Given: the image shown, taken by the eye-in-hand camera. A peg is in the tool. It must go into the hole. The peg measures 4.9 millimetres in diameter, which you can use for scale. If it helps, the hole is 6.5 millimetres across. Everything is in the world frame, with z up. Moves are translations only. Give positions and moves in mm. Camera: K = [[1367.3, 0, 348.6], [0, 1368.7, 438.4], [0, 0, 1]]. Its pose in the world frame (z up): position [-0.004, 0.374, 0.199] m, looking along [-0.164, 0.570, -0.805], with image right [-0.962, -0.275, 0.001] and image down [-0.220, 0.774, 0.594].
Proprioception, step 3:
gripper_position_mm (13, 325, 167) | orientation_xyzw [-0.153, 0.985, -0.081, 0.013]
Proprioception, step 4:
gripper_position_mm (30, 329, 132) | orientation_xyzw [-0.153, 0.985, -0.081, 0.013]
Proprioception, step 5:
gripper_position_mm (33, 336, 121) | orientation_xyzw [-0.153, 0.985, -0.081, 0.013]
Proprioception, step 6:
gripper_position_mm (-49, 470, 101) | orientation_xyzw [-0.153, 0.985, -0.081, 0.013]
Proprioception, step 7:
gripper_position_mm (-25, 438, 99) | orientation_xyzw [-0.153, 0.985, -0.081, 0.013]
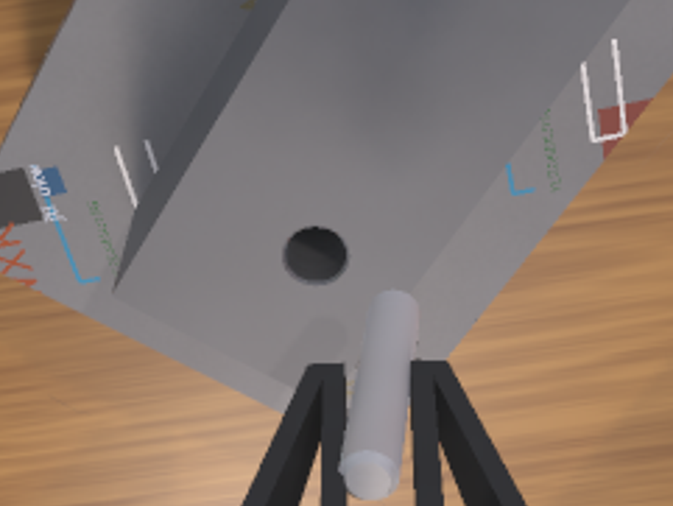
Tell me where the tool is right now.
(-25, 438, 99)
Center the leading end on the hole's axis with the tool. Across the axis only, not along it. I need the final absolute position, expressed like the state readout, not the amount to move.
(-18, 443, 99)
